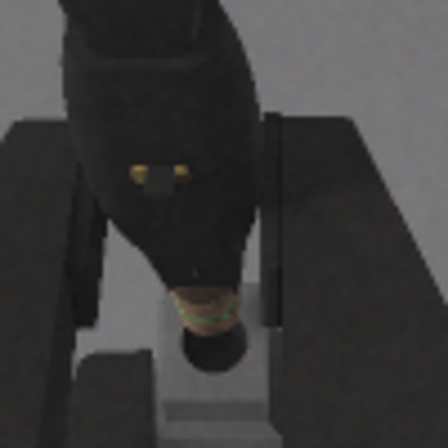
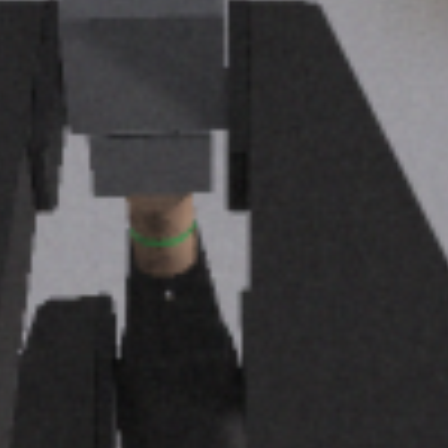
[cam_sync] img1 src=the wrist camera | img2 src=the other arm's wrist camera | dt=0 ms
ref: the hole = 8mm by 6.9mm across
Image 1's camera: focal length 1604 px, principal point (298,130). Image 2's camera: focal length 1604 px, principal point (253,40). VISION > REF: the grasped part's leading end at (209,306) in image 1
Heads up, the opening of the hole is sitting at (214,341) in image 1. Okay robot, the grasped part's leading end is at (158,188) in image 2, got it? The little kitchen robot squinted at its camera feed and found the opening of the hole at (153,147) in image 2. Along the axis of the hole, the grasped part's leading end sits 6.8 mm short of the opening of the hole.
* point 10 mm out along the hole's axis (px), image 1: (210,308)
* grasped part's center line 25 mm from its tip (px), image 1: (186,207)
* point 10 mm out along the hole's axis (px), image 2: (157,221)
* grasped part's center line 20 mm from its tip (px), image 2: (173,322)
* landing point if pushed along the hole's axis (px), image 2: (155,137)
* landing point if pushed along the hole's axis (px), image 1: (213,328)
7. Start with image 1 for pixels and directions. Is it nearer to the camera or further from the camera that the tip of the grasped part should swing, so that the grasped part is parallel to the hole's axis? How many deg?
0.9 degrees further
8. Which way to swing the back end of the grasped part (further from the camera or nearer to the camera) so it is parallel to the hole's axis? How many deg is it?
0.9 degrees nearer
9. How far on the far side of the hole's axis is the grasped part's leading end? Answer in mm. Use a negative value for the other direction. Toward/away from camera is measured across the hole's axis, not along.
1
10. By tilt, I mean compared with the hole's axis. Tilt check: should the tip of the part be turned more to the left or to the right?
left
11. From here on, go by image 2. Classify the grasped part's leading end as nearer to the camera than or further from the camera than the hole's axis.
further
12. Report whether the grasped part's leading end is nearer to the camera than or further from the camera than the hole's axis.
further
